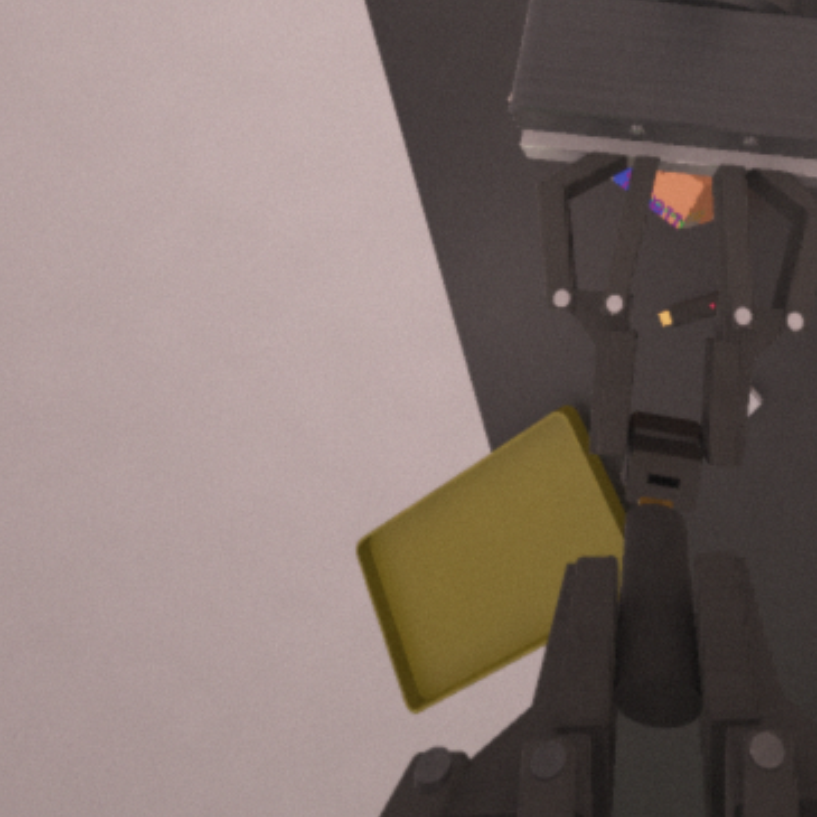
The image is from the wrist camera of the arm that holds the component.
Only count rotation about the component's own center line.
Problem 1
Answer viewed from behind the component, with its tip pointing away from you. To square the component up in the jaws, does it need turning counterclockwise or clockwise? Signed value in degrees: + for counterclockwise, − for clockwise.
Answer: 9
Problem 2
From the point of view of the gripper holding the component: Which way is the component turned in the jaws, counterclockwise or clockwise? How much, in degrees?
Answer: 9° clockwise
